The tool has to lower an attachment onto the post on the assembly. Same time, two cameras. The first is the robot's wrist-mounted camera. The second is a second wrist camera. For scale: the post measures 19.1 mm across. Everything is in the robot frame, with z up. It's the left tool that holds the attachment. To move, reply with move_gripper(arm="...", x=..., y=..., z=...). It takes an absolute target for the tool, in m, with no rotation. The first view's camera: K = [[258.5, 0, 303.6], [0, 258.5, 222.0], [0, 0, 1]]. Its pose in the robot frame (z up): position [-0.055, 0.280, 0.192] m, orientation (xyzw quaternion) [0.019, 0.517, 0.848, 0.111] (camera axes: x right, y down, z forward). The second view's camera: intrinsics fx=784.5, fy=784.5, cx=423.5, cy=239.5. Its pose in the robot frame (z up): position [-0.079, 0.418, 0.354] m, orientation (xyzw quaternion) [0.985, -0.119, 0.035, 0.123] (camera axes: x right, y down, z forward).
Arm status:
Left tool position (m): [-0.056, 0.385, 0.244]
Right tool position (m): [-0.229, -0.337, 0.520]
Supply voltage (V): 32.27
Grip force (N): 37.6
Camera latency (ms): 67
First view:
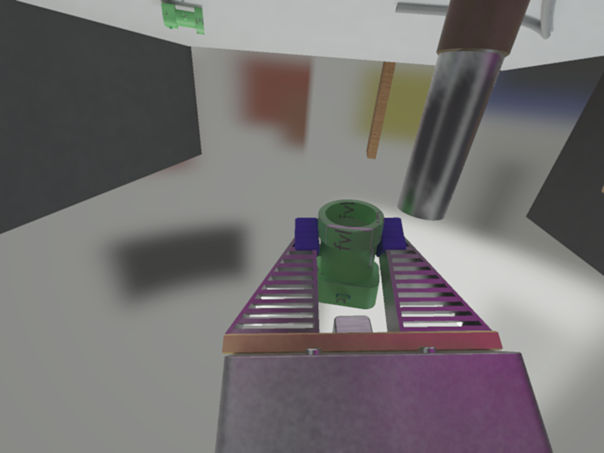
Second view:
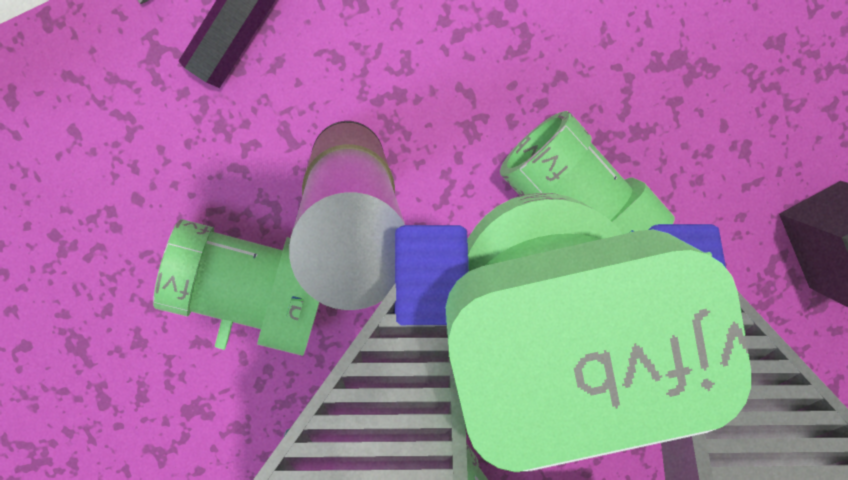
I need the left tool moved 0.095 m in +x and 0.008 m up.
move_gripper(arm="left", x=0.039, y=0.385, z=0.252)
